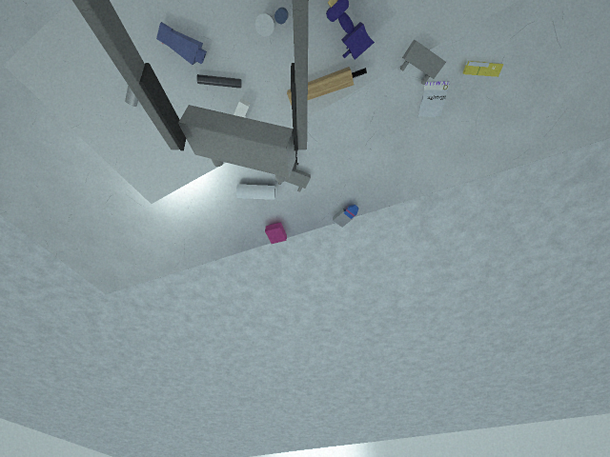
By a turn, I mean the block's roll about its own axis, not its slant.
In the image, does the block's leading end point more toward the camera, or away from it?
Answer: away
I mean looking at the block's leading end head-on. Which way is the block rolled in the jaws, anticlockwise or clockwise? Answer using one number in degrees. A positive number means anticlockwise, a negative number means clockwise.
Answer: 16
